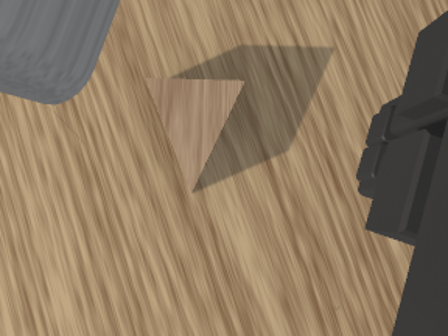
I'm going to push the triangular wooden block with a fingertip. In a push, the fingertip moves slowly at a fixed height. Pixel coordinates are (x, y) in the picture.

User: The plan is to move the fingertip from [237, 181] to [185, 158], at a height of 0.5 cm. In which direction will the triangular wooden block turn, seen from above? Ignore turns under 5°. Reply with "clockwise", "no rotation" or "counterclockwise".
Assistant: clockwise
